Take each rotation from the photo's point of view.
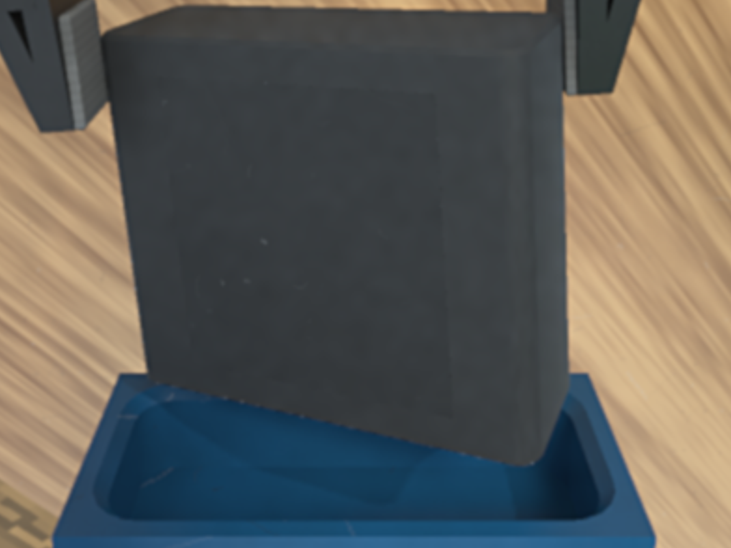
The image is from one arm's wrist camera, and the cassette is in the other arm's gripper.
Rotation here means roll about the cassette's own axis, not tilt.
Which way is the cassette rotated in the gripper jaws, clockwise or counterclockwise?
clockwise
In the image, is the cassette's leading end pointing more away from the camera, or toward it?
away
